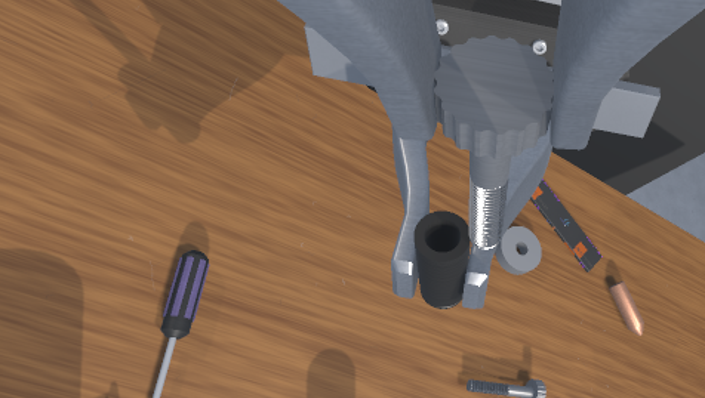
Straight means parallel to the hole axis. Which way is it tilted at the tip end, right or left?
right
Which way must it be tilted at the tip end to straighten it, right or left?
left
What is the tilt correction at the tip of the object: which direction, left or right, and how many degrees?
Left, 1.8°
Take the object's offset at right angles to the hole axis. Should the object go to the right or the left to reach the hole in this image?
The left
